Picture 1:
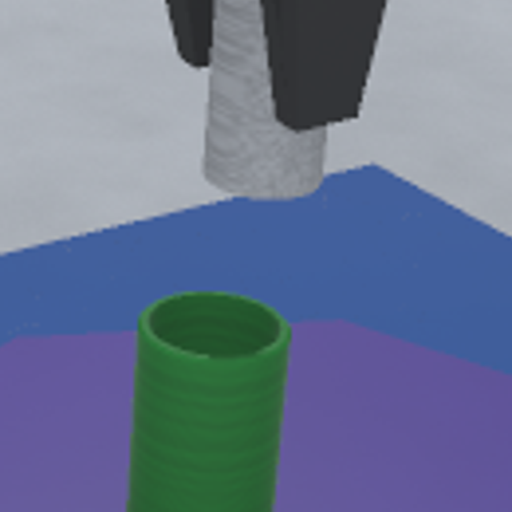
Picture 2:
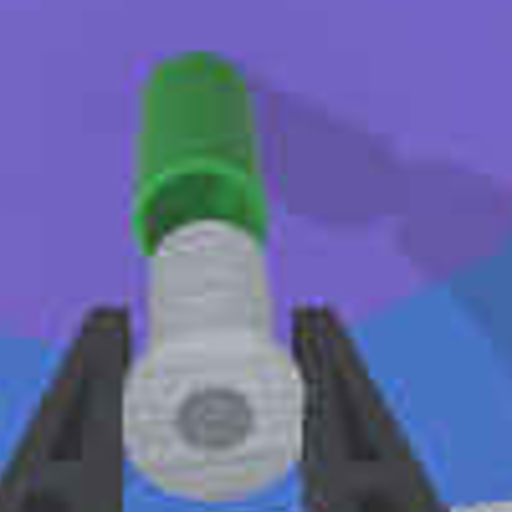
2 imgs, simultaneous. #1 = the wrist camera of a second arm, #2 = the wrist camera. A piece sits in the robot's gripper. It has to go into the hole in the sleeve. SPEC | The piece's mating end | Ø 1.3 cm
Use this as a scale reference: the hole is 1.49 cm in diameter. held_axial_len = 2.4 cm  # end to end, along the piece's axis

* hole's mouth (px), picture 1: (214, 324)
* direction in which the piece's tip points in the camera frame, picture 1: [-0.06, 0.89, 0.46]
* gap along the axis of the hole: 17.7 mm
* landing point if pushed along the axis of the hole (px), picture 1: (249, 319)
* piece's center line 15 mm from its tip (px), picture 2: (212, 358)
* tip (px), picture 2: (208, 273)

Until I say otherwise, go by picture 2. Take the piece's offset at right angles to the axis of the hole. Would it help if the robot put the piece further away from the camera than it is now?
Yes

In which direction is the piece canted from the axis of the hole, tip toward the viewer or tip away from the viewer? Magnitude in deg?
0.0°
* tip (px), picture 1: (262, 175)
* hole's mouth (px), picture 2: (200, 225)

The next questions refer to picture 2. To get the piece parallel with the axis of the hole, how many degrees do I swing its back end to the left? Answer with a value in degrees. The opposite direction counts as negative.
0.0
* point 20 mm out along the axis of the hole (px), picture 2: (204, 319)
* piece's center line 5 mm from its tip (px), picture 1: (266, 132)
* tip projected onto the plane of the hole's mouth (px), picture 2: (204, 194)

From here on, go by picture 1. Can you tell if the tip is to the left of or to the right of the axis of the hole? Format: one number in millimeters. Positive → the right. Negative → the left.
+3.9

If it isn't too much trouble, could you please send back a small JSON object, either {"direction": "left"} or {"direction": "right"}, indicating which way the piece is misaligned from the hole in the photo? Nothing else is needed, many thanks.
{"direction": "right"}
